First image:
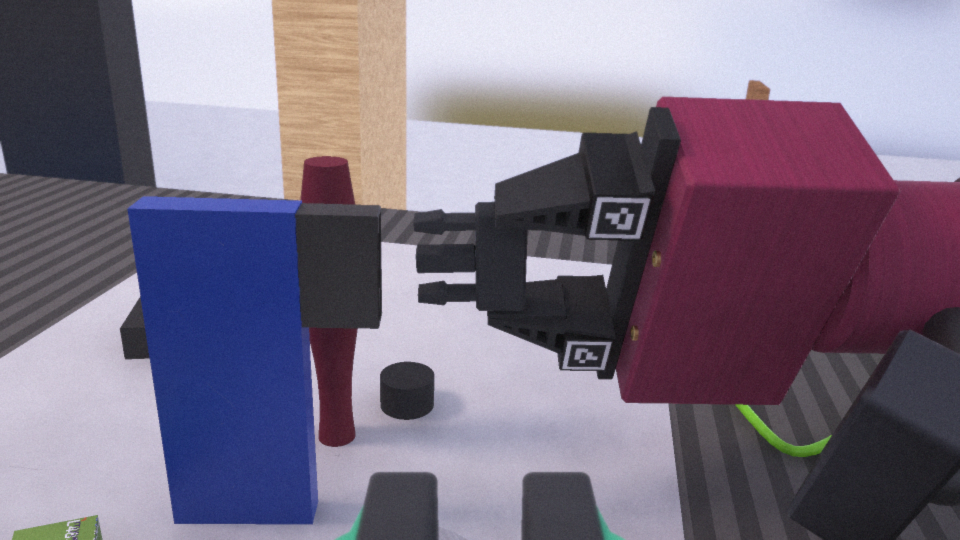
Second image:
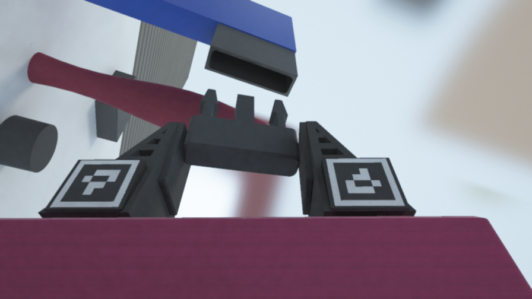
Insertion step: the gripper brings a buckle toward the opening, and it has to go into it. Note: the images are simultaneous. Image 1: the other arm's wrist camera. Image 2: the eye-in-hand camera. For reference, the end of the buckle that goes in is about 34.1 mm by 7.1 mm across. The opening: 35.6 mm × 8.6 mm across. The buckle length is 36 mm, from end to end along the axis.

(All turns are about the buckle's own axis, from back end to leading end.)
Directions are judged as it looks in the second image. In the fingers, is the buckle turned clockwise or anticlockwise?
clockwise

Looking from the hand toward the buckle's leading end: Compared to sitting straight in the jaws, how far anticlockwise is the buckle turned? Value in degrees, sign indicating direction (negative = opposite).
-13

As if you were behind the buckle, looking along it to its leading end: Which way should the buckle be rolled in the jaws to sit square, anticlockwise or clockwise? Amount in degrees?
13 degrees anticlockwise

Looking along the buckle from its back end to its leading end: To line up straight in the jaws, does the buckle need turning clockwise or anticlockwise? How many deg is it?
13 degrees anticlockwise
